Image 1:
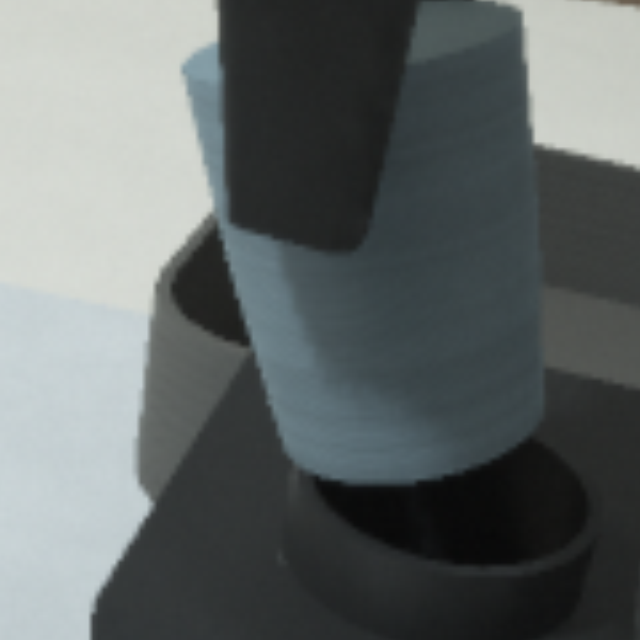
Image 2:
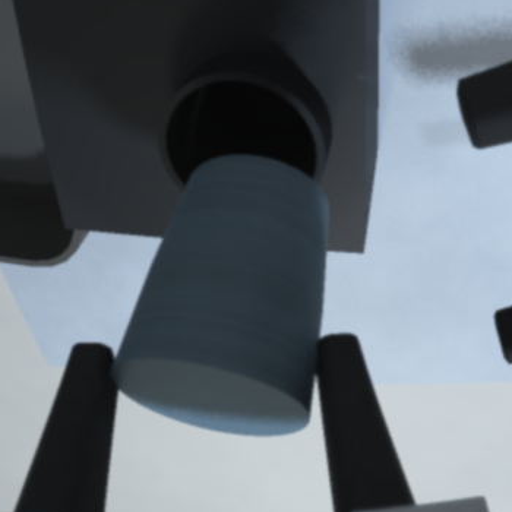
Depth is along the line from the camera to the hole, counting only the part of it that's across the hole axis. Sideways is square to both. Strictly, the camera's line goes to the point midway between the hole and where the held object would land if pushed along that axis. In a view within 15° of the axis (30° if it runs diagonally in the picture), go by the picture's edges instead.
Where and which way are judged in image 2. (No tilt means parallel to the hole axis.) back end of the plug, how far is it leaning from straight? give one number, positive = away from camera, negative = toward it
+18°

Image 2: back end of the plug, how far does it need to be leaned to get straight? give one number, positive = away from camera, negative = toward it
-18°

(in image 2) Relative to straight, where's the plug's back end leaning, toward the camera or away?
It's leaning away from the camera.

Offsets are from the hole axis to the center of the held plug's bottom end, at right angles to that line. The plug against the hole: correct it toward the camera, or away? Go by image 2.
toward the camera

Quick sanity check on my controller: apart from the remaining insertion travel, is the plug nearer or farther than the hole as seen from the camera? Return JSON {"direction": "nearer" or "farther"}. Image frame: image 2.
{"direction": "farther"}

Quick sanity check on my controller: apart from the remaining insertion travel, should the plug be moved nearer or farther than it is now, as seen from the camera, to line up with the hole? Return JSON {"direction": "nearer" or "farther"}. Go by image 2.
{"direction": "nearer"}

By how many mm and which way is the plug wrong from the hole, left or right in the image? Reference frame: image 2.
7.2 mm right

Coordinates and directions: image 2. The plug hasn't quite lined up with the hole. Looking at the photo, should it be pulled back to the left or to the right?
It should be pulled back to the left.

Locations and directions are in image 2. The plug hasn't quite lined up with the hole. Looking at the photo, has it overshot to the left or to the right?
It has overshot to the right.

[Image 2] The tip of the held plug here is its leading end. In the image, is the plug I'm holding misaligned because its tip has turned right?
No

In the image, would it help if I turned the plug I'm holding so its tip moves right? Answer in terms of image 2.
Yes

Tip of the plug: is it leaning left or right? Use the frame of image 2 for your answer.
Left.
